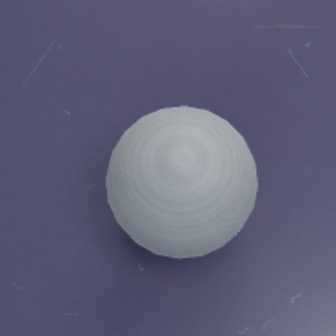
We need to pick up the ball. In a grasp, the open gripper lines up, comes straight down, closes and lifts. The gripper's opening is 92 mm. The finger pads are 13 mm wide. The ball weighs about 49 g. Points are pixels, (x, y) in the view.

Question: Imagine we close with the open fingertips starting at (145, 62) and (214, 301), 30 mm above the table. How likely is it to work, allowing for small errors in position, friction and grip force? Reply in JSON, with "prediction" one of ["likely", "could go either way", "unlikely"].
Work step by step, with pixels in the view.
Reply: Way in: clear.
The fingers overlap it by 24 mm from their tips.
Width at the pads: 52 mm
Once gripped, the pads press on it about 10° from head-on.
Weight: about 49 g
Center of mass: (182, 182), 2 mm horizontally from the middle of where it's gripped
The pads can hold that.
Answer: {"prediction": "likely"}
